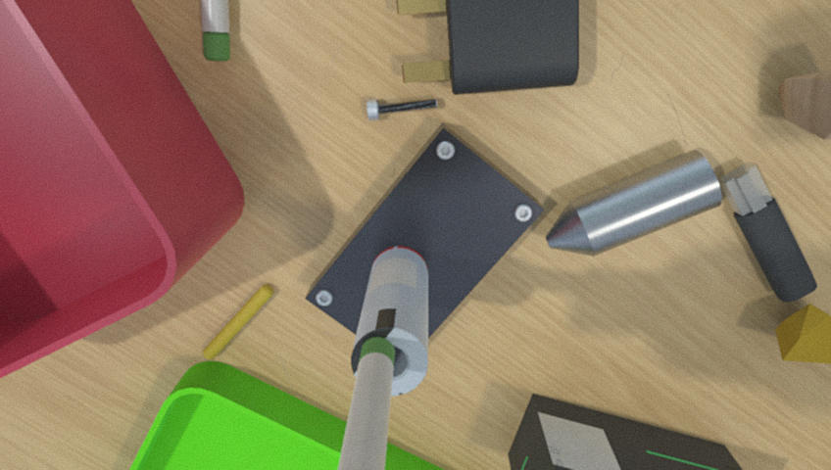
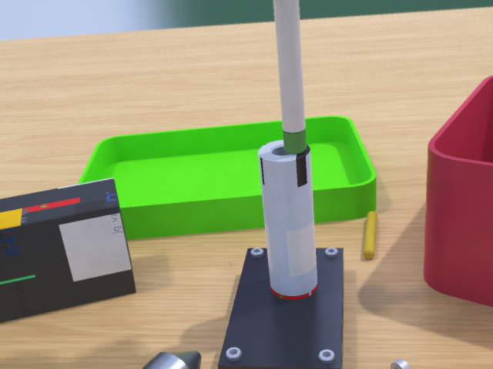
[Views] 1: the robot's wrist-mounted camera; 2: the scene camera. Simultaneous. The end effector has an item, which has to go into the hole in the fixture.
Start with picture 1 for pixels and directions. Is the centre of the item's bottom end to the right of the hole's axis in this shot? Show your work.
Leading end at [378, 350], hole at [389, 363]
Gap along the axis ≈ 0.2 mm
Pushed straight in, it lands at [378, 350]
Its miss has a component of 12.6 px to the left
Scale that way ≈ 3.72 px/mm
Offset = 12.6 / 3.72 = 3.4 mm
Answer: no
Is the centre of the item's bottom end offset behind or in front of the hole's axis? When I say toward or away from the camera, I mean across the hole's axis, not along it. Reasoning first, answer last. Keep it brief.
Picture 1: leading end at [378, 350], hole at [389, 363]
Picture 2: leading end at [295, 150], hole at [284, 149]
Let g be the gap along the axis, d the offset away from picture 1's camera, and s the offset to the right in picture 1
s ≈ -3.4 mm
In picture 1 it looks -3.0 mm out along the axis: 0.5 g + 0.87 d + 0.02 s = -3.0
In picture 2 it looks -0.5 mm out along the axis: 0.91 g + 0.37 d - 0.16 s = -0.5
Solving: g = 0.3 mm, d = -3.5 mm
Answer: in front
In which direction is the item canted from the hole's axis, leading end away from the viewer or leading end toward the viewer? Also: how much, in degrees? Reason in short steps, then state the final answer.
If it were straight, the item would be seen about 29° from end-on
It's seen about 28° from end-on
Its tail end leans 29 - 28 = 1° toward the viewer, so its leading end points away from the viewer
Answer: away, 1 deg
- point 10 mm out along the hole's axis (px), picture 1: [387, 383]
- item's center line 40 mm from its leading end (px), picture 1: [365, 441]
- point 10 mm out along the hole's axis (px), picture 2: [282, 126]
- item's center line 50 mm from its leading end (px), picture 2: [287, 25]
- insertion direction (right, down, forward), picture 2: [0.09, 0.89, 0.45]
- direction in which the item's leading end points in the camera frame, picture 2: [0.09, 0.88, 0.47]
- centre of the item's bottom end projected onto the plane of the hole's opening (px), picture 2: [295, 150]
